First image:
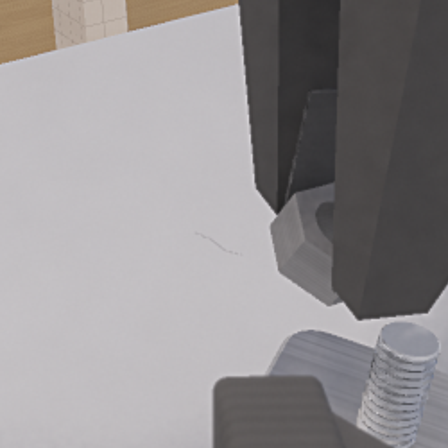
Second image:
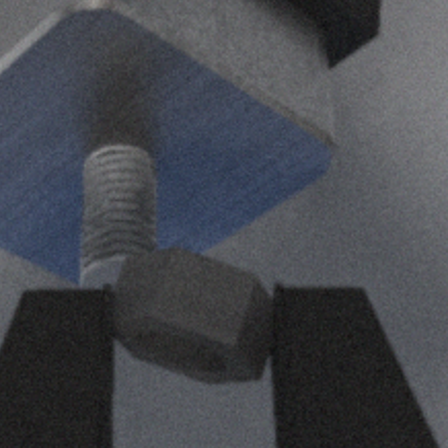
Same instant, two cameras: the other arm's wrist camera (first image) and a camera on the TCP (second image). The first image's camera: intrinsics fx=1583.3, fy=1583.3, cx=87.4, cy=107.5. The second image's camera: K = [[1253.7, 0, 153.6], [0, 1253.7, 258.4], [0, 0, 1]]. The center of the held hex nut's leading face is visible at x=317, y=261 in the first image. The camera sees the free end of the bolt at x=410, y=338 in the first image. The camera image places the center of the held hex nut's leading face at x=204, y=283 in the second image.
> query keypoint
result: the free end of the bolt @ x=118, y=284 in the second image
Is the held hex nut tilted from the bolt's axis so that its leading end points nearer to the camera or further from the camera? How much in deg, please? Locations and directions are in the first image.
9° further
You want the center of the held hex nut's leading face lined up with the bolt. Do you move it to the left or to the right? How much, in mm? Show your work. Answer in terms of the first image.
Leading end at x=317, y=261, bolt at x=410, y=338
Gap along the axis ≈ 7.3 mm
Pushed straight on, it lands at x=306, y=308
Its miss has a component of 108.6 px to the left
Scale that way ≈ 8.08 px/mm
Offset = 108.6 / 8.08 = 13.4 mm
Final answer: 13.4 mm right
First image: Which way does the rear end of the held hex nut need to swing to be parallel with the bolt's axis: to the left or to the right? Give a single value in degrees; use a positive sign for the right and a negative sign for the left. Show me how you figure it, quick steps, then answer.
Leading end at x=317, y=261
10 mm back along its center line: x=358, y=211
If it were straight, that would be at x=332, y=193
The difference has a component of 30.0 px to the right
At about 8.35 px/mm, that's 30.0 / 8.35 = 3.6 mm
Its rear end leans asin(3.6 / 10) = 21° that way, so its leading end points to the left
Final answer: -21
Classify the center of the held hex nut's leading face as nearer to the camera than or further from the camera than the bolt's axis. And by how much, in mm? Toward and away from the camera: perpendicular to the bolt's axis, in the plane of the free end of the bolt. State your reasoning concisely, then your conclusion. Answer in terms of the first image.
The first image: leading end at x=317, y=261, bolt at x=410, y=338
The second image: leading end at x=204, y=283, bolt at x=118, y=284
Let g be the gap along the axis, d the offset away from the first image's camera, and s the offset to the right in the first image
s ≈ -13.4 mm
In the first image it looks 6.0 mm out along the axis: 0.83 g + 0.55 d + 0.02 s = 6.0
In the second image it looks 7.7 mm across the axis (right is positive): 0.84 d - 0.54 s = 7.7
Solving: g = 7.2 mm, d = 0.6 mm
Final answer: 0.6 mm further
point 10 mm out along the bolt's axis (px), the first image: x=428, y=272
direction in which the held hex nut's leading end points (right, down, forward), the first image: [-0.42, 0.66, 0.62]
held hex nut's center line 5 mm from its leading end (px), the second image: x=187, y=333
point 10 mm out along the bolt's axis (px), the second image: x=117, y=371
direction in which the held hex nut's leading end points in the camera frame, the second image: [0.32, -0.88, 0.36]
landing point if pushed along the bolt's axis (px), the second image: x=202, y=217
